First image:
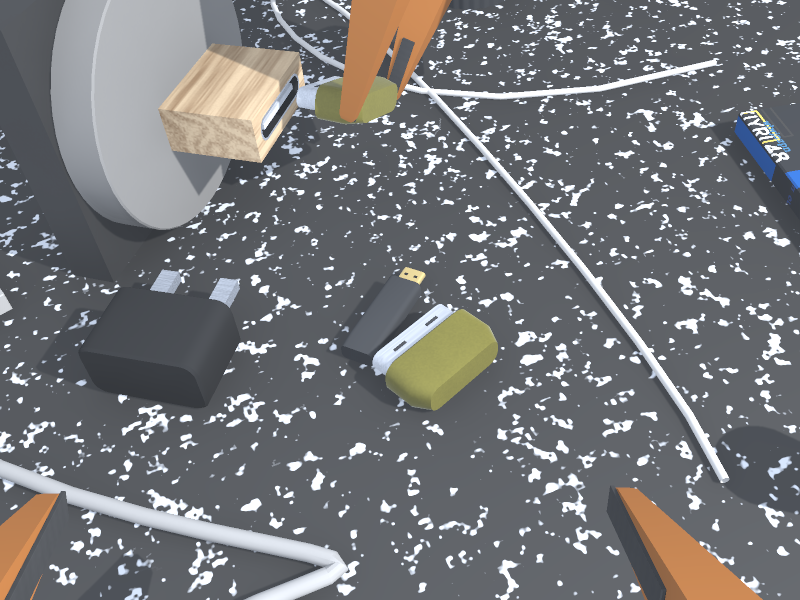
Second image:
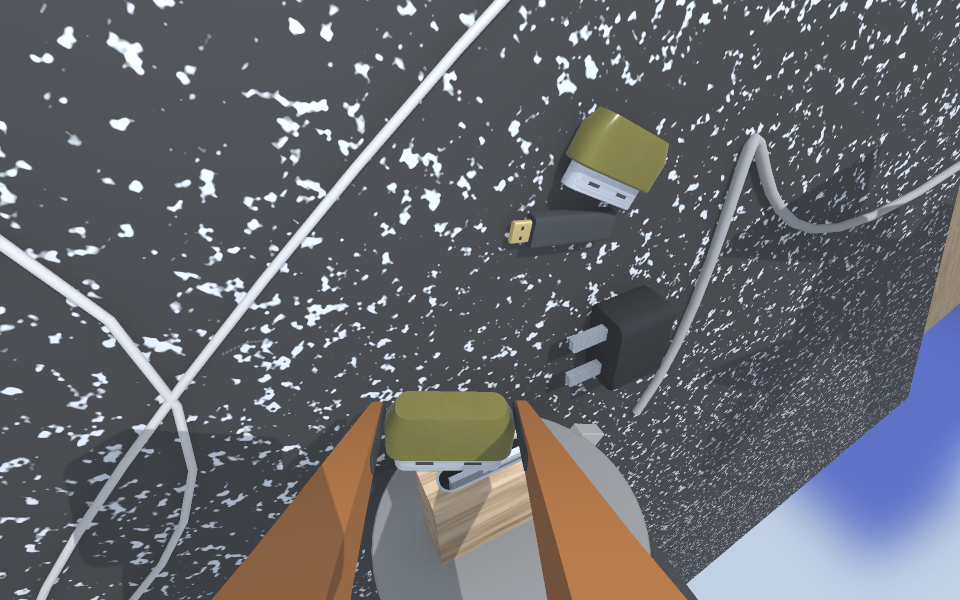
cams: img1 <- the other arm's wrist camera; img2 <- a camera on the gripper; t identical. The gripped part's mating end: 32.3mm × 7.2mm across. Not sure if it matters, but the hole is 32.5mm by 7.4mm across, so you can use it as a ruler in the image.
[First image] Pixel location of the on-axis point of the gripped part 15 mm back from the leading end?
(354, 98)
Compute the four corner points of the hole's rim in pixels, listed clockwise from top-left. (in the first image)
(295, 72), (299, 89), (264, 141), (260, 124)
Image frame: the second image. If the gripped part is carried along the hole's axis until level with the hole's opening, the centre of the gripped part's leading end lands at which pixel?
(449, 476)
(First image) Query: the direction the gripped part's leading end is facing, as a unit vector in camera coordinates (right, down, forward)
[-0.92, -0.24, 0.31]
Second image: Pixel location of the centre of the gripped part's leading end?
(448, 460)
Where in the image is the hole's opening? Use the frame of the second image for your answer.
(486, 462)
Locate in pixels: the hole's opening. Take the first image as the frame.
(280, 106)
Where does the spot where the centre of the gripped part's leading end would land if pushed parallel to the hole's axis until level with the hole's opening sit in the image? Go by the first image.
(294, 88)
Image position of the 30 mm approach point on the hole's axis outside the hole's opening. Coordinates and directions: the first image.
(359, 115)
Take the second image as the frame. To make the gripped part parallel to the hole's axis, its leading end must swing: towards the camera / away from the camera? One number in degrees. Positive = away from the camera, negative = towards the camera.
+3
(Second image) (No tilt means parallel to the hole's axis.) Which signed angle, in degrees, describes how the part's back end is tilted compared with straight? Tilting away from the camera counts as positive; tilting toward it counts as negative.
+3°
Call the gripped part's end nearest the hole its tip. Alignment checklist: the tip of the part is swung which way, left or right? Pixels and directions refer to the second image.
left
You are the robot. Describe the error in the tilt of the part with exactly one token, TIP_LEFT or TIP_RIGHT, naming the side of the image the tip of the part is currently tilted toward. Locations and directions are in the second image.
TIP_LEFT
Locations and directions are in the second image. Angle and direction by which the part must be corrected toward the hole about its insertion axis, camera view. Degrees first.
24° counterclockwise
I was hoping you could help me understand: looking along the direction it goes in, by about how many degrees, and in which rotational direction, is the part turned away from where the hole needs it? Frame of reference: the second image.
24° clockwise
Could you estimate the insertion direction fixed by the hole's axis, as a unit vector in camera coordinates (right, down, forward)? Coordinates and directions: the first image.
[-0.95, -0.17, 0.26]
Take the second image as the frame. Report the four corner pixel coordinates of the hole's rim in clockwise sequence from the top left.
(435, 473), (523, 435), (534, 452), (444, 493)
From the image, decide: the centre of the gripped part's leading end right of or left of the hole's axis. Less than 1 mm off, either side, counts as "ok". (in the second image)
Left
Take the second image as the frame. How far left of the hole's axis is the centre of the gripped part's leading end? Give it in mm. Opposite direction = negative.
+11.9
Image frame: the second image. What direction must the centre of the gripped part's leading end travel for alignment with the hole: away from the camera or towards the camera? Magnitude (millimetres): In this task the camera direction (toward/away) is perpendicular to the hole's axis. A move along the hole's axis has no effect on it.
4.2 mm away
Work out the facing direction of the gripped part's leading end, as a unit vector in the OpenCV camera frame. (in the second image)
[-0.07, 0.81, 0.59]
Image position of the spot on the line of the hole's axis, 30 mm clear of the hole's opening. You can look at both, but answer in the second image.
(486, 404)
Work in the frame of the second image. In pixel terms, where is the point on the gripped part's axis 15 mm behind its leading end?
(450, 428)
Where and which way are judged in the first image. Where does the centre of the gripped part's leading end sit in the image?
(317, 90)
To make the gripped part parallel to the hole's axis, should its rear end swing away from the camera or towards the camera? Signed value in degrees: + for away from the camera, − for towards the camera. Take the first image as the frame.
+4
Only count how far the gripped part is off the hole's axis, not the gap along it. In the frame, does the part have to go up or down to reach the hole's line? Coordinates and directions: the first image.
It has to go down in the frame.
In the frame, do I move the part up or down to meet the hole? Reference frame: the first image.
down
